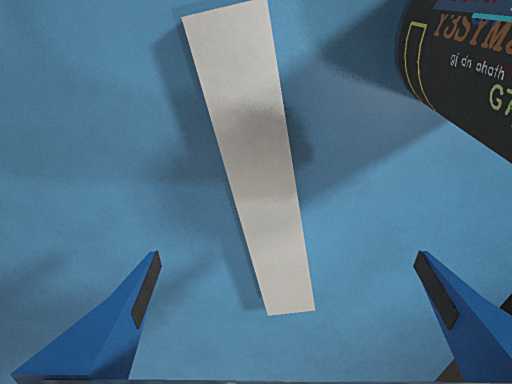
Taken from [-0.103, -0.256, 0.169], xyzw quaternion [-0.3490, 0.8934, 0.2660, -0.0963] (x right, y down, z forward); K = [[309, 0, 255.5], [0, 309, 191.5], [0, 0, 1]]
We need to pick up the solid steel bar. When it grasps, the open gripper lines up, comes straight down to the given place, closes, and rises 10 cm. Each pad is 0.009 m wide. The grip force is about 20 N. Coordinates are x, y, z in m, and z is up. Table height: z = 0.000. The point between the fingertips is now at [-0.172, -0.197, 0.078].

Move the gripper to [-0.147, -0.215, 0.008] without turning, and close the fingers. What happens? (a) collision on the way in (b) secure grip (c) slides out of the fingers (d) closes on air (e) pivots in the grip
e
